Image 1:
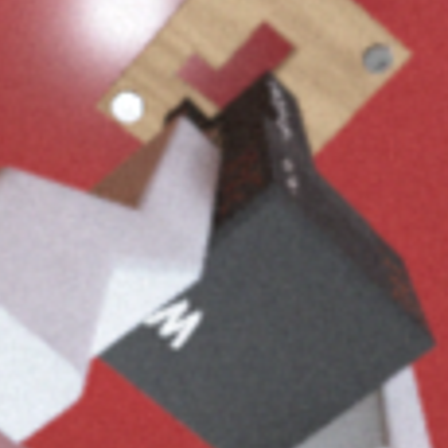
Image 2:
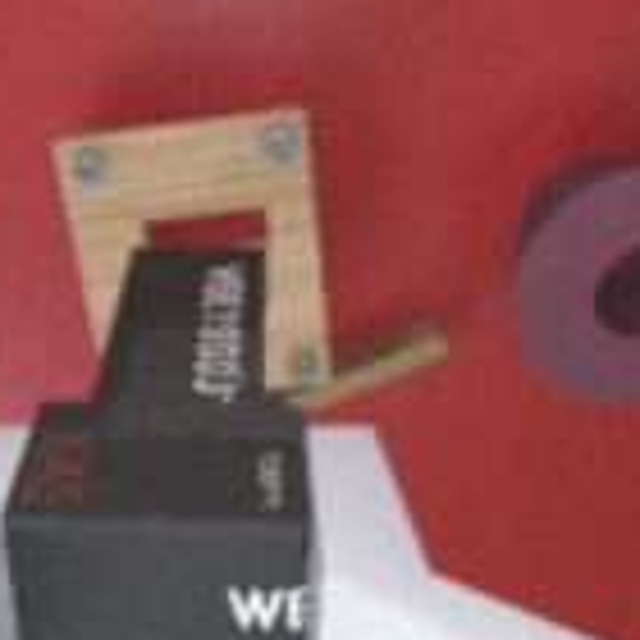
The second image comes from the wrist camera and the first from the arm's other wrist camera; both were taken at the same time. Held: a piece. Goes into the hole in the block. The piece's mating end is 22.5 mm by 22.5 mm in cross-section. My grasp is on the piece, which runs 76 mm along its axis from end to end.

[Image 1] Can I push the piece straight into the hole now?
No. Tilt the piece's back end 2.9° left, pivoting on its tip. Turn it 7.5° counterclockwise, as seen from its back end. Move the piece 3 mm to the near side. Then slide it straight in.
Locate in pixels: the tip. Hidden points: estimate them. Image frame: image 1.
(242, 118)
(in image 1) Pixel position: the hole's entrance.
(246, 72)
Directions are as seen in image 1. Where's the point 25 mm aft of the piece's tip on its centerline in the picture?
(246, 171)
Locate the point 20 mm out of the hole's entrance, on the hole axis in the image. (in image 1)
(244, 105)
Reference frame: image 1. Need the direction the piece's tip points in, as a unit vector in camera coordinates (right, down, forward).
[-0.09, -0.42, 0.91]
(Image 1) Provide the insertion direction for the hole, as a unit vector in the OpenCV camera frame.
[-0.03, -0.43, 0.90]
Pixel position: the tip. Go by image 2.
(200, 306)
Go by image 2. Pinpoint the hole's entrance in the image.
(213, 272)
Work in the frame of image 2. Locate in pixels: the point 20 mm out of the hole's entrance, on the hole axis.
(210, 317)
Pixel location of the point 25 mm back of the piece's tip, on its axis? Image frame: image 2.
(190, 383)
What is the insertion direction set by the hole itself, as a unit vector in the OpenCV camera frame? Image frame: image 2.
[0.01, -0.48, 0.88]
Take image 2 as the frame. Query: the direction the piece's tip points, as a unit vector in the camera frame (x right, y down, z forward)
[0.03, -0.52, 0.85]
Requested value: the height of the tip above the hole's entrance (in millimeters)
21
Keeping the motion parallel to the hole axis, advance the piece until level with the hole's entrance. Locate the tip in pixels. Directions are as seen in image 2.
(204, 261)
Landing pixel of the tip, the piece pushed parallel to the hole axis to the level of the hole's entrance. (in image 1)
(243, 83)
